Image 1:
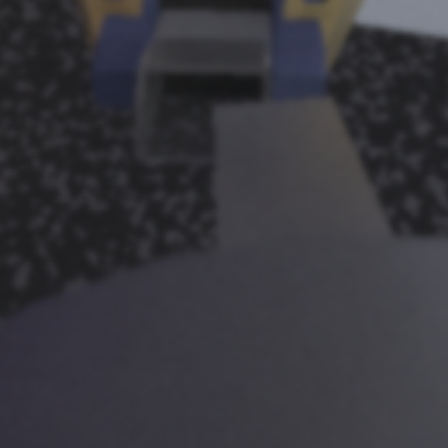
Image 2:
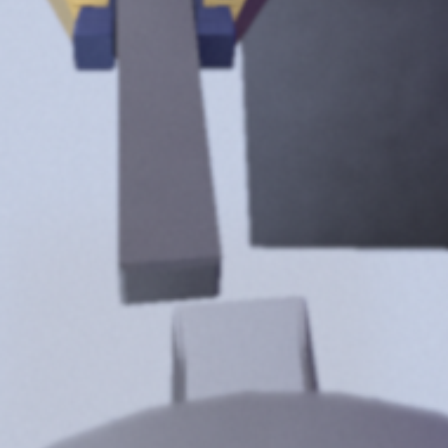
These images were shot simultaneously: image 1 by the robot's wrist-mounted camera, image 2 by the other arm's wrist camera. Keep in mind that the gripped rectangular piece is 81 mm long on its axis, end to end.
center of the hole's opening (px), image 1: (202, 114)
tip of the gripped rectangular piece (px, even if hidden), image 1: (275, 141)
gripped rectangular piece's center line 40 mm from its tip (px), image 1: (293, 227)
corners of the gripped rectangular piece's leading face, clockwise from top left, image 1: (221, 111), (324, 103), (328, 170), (225, 179)
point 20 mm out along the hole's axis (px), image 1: (194, 158)
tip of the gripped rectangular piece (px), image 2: (170, 285)
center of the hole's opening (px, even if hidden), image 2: (240, 330)
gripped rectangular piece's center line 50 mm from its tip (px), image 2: (158, 88)
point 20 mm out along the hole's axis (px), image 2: (234, 234)
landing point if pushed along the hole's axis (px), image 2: (170, 337)
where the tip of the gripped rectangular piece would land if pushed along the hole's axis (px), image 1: (275, 119)

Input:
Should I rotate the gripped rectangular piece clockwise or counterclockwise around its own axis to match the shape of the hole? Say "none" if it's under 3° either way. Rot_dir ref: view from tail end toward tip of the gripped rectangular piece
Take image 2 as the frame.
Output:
clockwise

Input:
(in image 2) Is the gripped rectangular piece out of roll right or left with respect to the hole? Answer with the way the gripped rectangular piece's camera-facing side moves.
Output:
right

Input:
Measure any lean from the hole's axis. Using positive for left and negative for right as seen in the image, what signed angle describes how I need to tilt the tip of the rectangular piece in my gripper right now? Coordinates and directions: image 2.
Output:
4°

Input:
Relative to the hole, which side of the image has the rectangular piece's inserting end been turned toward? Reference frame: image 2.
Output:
Right

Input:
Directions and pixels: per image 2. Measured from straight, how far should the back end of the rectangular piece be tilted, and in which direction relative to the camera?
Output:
4°, away from the camera

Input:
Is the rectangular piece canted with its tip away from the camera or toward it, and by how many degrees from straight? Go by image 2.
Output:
Tip away from the camera, 4°

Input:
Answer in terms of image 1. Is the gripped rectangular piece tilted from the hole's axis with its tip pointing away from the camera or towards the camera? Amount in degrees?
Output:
away, 5°

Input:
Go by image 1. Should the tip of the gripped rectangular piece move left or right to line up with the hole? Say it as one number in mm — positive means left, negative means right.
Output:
12.1
